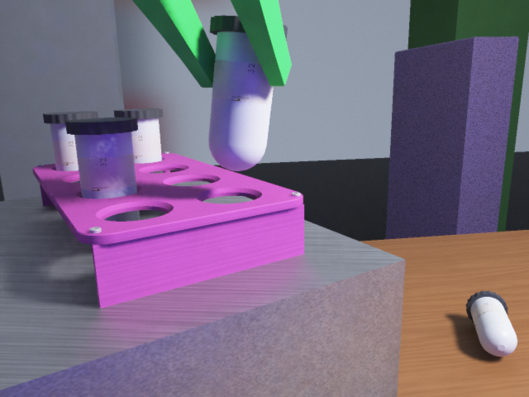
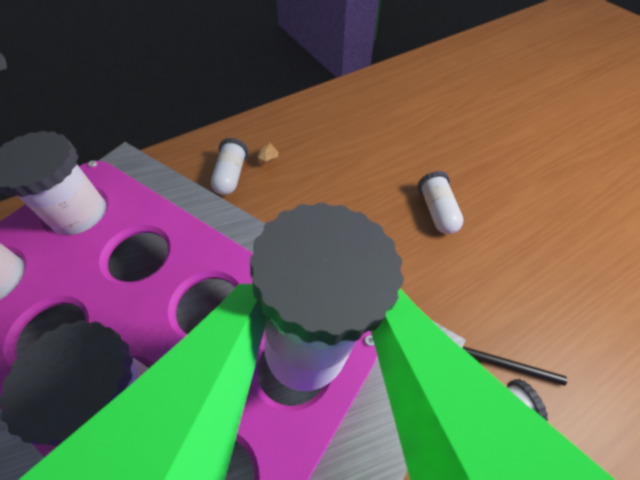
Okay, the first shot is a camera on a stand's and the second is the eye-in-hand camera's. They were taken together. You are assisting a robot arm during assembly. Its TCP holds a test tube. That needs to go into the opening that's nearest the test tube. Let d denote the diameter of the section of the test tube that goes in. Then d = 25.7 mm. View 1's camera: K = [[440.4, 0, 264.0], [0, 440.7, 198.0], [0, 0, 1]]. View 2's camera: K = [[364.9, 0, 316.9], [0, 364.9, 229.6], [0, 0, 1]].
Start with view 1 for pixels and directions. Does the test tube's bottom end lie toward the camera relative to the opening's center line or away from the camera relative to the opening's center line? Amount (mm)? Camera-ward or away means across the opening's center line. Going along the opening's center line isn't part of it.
3.1 mm toward

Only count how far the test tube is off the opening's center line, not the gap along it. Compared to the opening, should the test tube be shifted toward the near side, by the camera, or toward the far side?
Toward the far side, 3.1 mm.

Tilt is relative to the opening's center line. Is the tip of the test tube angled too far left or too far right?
Too far left

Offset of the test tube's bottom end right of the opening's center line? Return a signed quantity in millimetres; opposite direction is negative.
3.1

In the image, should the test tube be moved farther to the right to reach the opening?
No

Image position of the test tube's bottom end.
[234, 169]

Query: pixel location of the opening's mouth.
[228, 195]

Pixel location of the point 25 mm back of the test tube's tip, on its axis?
[240, 113]

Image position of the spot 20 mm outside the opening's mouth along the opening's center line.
[227, 152]

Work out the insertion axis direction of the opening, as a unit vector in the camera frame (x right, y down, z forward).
[0.02, 0.97, 0.25]

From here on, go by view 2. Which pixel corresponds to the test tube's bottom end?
[302, 359]

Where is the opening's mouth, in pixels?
[292, 365]

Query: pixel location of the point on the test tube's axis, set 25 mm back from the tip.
[309, 330]

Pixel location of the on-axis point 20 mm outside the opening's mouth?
[288, 349]

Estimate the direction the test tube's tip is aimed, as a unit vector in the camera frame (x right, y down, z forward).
[-0.12, 0.61, 0.78]

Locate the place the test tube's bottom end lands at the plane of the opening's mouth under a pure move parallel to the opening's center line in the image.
[303, 368]

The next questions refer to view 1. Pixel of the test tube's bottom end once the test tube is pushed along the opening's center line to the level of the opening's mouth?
[235, 196]
